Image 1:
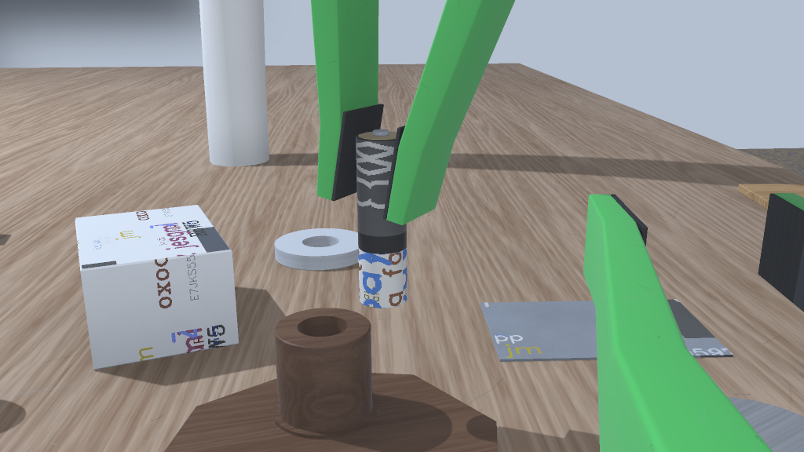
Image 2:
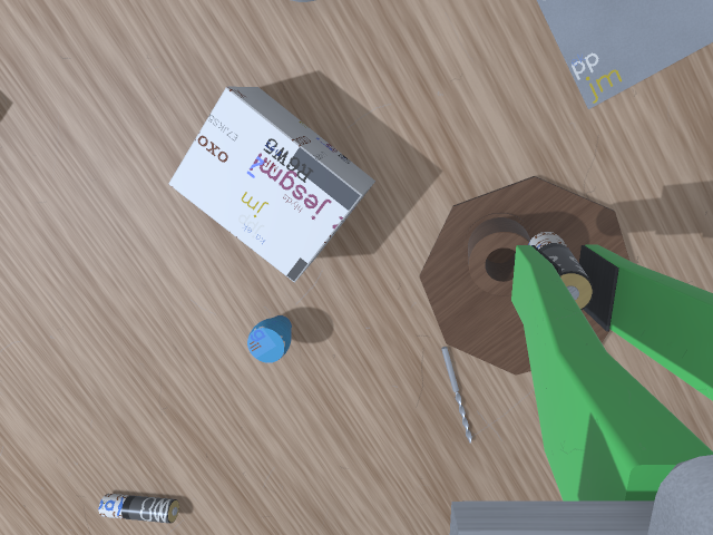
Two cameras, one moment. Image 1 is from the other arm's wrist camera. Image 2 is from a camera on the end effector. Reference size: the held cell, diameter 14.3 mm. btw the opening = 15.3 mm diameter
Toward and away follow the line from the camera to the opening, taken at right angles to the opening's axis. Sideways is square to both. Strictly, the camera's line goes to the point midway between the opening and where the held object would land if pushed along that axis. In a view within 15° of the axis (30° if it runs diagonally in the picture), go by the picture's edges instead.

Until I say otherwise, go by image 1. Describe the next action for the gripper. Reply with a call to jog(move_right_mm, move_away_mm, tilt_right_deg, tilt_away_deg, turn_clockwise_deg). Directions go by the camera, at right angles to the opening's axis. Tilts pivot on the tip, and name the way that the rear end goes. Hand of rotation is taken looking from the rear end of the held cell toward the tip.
jog(-18.4, -0.3, 0, 0, 0)
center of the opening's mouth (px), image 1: (322, 326)
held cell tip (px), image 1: (383, 300)
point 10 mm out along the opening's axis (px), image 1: (321, 295)
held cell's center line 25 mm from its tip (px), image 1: (382, 220)
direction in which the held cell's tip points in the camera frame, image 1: [0.01, 0.96, 0.28]
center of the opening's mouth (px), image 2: (503, 264)
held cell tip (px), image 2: (545, 248)
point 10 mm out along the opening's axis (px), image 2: (505, 272)
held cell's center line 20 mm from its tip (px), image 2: (554, 263)
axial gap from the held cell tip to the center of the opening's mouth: 8 mm
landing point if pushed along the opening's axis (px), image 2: (543, 243)
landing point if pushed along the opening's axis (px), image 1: (383, 323)

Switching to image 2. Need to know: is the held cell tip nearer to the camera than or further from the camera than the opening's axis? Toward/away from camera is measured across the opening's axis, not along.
nearer

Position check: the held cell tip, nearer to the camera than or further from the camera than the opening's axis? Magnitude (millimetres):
3 mm nearer
